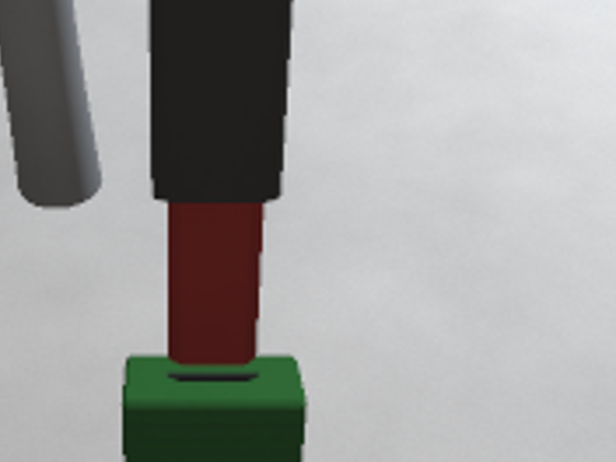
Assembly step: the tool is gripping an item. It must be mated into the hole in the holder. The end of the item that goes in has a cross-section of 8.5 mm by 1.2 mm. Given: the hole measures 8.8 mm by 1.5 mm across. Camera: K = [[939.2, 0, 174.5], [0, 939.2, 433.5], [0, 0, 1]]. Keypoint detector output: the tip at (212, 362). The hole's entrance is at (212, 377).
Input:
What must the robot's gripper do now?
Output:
It's lined up and straight, so slide it straight in.
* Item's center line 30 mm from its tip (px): (220, 28)
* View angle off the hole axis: 61 degrees
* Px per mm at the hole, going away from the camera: 5.0
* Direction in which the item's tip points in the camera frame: [0.00, 0.84, 0.54]
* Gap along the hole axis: 2 mm
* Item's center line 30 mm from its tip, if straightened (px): (220, 28)
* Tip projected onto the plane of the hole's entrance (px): (211, 377)
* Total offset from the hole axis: 0 mm
